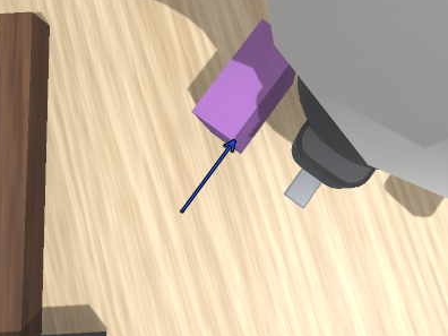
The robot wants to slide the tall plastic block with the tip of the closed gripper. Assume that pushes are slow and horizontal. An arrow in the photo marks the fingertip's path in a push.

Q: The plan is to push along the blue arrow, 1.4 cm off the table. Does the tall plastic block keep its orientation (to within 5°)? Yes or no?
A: Yes
